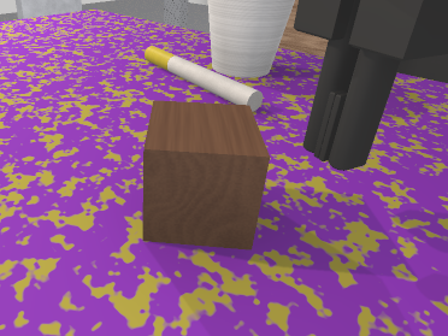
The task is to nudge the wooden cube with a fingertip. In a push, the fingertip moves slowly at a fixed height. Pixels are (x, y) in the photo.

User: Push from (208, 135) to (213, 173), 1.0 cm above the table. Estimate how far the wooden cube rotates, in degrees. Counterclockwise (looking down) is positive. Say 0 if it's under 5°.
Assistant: -20
